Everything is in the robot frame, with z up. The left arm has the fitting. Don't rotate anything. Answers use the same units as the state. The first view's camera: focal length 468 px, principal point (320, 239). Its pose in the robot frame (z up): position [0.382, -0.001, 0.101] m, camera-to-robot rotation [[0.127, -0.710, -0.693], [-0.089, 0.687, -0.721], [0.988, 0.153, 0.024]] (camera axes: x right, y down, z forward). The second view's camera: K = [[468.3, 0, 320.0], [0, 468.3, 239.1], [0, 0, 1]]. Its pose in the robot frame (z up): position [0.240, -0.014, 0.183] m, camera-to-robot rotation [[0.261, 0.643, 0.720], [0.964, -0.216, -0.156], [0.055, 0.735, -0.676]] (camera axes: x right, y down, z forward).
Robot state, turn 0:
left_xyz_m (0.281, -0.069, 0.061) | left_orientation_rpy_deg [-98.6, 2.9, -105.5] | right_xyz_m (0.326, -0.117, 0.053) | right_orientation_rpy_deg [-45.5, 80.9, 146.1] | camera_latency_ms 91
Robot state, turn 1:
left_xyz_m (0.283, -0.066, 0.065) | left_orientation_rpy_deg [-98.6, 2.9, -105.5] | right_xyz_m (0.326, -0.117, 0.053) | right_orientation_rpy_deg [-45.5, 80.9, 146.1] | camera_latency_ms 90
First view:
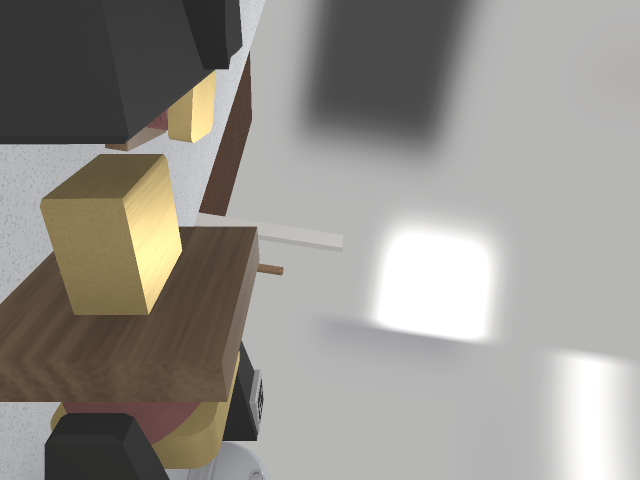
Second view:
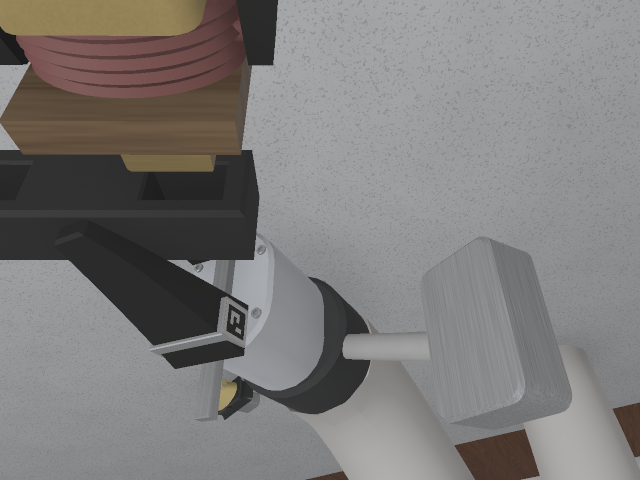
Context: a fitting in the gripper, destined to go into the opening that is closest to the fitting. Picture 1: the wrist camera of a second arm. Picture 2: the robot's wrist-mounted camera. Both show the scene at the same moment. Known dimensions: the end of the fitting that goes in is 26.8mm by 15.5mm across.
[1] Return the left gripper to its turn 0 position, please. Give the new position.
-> (0.281, -0.069, 0.061)
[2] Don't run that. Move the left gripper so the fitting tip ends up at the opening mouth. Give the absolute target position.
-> (0.295, -0.069, 0.063)
